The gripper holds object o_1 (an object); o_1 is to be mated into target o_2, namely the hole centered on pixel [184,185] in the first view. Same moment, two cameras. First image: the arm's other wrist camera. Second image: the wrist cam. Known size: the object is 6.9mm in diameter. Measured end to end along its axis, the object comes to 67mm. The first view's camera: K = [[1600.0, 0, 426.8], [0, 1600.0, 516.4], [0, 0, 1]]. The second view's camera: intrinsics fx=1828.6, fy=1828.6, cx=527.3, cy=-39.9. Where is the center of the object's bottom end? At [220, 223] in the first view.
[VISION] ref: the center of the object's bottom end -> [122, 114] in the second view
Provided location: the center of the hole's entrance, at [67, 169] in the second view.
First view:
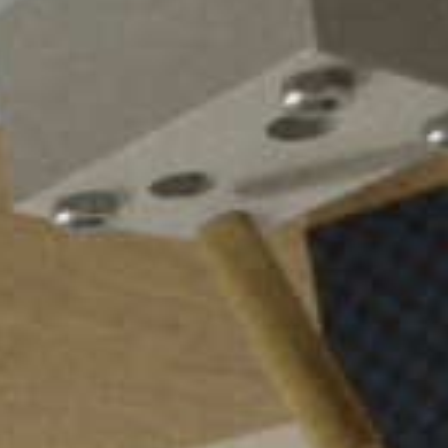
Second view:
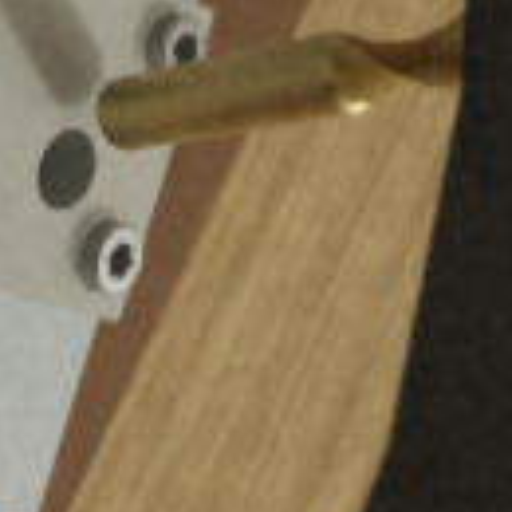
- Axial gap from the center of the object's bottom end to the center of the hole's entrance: 2.9 mm
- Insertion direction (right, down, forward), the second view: [-0.87, -0.12, 0.47]
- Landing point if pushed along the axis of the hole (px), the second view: [98, 109]
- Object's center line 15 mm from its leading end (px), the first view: [287, 341]
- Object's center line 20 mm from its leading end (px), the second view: [270, 86]
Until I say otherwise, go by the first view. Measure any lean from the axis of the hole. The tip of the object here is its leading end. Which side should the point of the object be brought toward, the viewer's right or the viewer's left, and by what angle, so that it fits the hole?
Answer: The viewer's right, 20°
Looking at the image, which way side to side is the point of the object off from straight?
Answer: Left
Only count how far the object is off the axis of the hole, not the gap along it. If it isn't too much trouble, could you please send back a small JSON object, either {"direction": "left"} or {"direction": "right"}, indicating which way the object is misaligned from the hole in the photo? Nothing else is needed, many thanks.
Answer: {"direction": "right"}
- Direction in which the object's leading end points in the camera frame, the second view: [-0.76, 0.17, 0.63]
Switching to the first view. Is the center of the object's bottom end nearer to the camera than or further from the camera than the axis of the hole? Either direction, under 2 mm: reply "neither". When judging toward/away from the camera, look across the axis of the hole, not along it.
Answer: Further
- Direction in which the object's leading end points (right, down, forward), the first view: [-0.49, -0.86, 0.11]
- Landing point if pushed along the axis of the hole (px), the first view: [216, 198]
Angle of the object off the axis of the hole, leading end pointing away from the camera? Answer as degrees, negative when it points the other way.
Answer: 3
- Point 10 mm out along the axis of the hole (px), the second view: [152, 188]
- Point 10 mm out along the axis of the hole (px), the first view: [198, 277]
